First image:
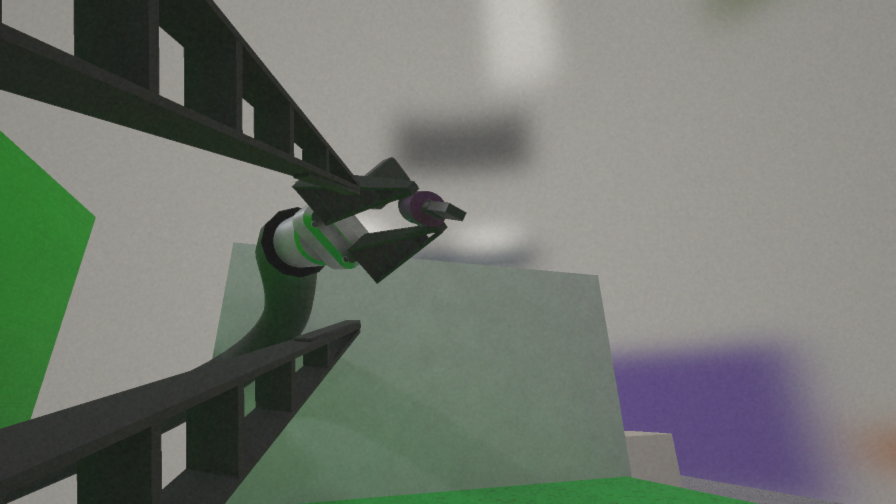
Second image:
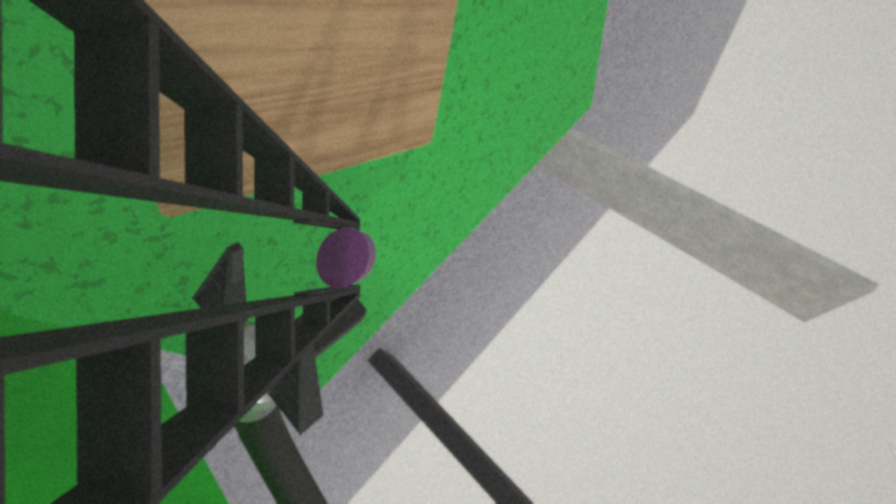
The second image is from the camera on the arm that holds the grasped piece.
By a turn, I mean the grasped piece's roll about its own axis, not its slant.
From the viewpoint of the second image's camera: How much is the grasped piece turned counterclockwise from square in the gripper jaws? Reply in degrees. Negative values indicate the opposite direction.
-25
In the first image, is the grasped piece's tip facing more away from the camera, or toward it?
Toward
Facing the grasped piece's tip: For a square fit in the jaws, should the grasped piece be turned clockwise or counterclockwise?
Clockwise
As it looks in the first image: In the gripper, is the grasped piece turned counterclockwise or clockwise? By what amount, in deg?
Counterclockwise, 25°
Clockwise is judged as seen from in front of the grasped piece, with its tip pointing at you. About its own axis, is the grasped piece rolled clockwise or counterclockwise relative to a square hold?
Counterclockwise
